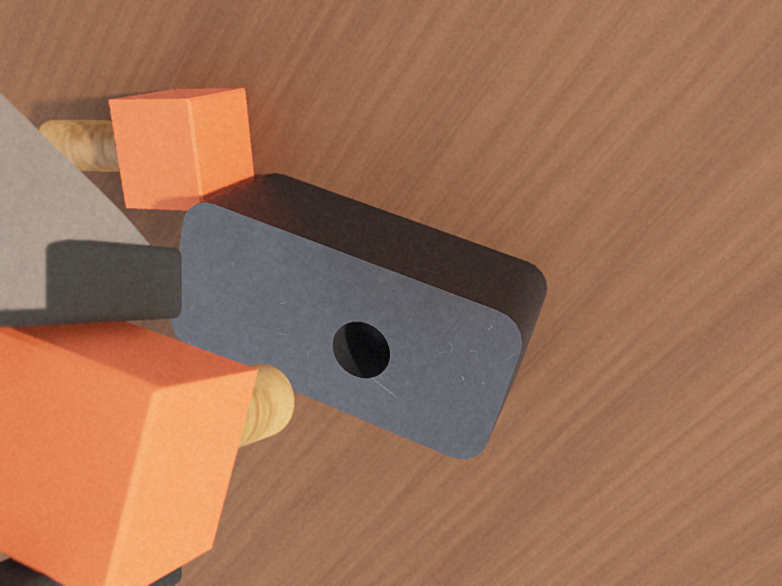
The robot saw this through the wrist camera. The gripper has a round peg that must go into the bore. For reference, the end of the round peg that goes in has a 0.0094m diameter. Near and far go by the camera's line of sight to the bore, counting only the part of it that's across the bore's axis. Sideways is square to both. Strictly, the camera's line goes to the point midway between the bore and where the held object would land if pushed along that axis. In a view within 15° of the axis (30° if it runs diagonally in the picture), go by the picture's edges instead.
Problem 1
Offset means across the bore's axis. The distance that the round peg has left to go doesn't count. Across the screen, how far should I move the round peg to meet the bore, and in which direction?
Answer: 5.1 mm to the right
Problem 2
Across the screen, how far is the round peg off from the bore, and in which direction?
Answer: 5.1 mm to the left
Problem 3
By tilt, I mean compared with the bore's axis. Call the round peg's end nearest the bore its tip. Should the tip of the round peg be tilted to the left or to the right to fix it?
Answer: The tip should be tilted to the left.
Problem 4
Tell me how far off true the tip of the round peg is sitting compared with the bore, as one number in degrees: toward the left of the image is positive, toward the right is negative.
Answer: -13°
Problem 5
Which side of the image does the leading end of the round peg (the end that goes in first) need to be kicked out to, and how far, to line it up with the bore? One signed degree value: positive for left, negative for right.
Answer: 13°
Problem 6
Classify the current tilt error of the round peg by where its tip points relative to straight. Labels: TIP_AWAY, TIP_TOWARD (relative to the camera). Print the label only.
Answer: TIP_AWAY
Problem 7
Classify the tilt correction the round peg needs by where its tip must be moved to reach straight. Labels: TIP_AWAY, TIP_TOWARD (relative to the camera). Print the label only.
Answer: TIP_TOWARD
